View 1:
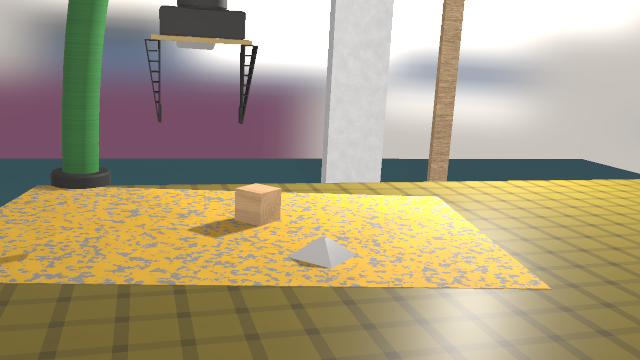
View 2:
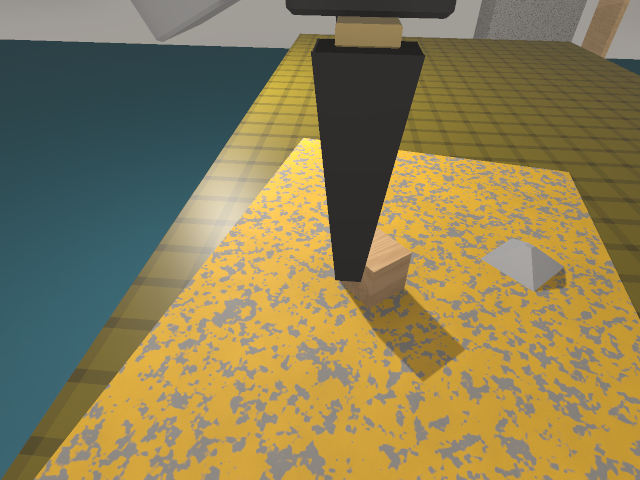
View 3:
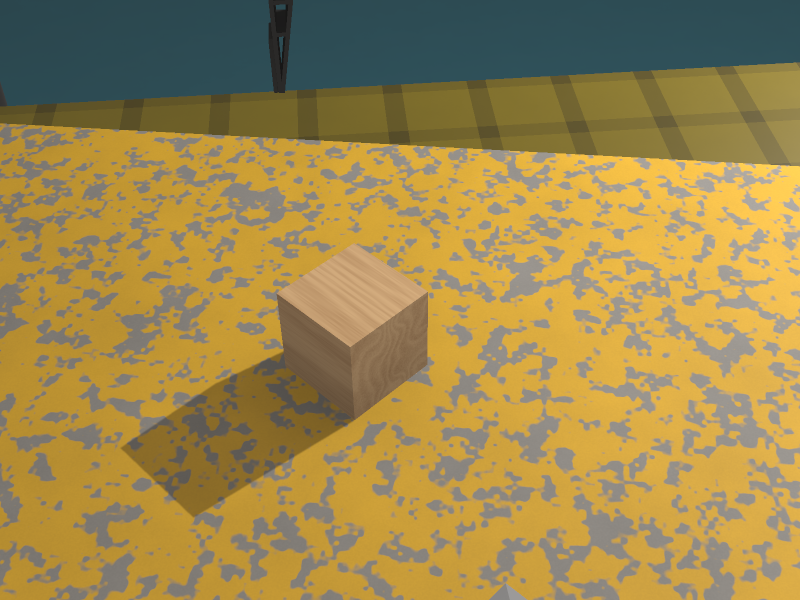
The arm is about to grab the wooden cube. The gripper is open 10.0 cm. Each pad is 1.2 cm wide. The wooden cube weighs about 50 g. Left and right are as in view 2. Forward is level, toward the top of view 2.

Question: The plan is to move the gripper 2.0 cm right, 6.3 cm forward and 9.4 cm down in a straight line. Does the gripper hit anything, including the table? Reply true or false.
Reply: false
